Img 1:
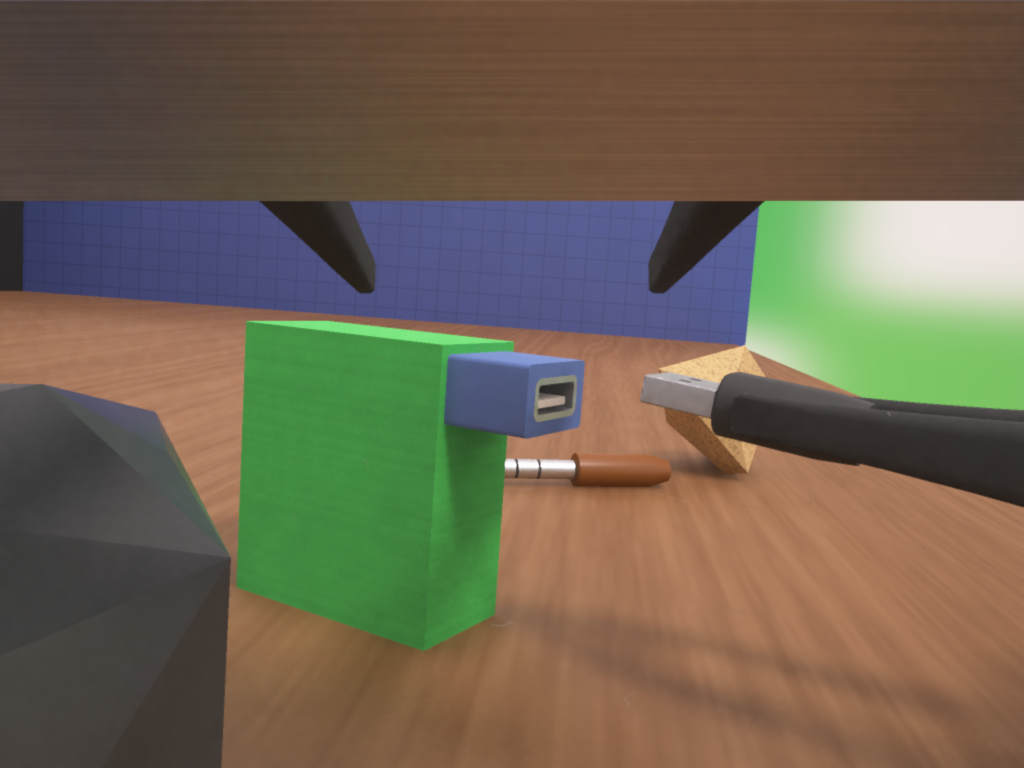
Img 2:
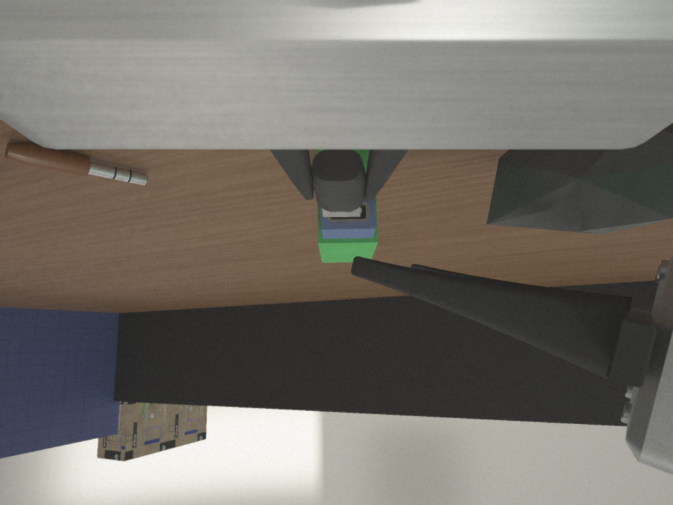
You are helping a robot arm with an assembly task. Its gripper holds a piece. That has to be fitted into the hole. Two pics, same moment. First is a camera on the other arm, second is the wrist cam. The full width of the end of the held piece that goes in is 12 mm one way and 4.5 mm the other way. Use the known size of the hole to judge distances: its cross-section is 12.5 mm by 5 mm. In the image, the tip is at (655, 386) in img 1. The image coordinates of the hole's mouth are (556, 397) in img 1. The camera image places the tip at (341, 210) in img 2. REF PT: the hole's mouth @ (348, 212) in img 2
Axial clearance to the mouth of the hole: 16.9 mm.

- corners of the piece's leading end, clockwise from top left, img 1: (644, 374), (669, 371), (664, 397), (639, 402)
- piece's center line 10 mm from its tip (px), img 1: (713, 399)
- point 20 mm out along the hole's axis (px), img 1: (664, 413)
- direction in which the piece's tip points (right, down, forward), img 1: [-0.86, -0.21, 0.47]
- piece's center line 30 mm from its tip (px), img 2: (337, 170)
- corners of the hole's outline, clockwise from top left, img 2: (330, 205), (365, 205), (366, 218), (331, 219)
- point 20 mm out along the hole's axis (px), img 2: (349, 196)
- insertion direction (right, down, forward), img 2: [0.00, 0.18, 0.98]
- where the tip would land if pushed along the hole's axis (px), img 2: (341, 222)
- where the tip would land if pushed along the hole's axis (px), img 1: (565, 374)
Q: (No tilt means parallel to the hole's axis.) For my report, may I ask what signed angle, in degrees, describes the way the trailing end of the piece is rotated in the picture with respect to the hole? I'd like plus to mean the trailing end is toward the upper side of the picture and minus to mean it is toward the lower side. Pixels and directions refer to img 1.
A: -5°
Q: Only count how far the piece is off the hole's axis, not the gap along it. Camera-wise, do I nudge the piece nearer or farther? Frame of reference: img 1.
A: nearer
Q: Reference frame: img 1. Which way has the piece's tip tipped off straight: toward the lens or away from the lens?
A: Toward the lens, by 3°.
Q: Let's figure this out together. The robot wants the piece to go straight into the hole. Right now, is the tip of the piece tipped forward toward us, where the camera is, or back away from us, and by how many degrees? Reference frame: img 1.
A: Forward toward us, 3 degrees.
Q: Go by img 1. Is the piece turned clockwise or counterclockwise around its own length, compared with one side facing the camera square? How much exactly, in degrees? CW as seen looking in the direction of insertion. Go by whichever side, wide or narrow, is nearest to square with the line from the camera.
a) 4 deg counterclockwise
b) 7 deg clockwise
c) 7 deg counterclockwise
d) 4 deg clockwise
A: c
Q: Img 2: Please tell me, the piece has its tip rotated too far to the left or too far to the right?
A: Too far to the right.
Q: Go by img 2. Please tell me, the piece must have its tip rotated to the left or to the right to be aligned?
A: To the left.
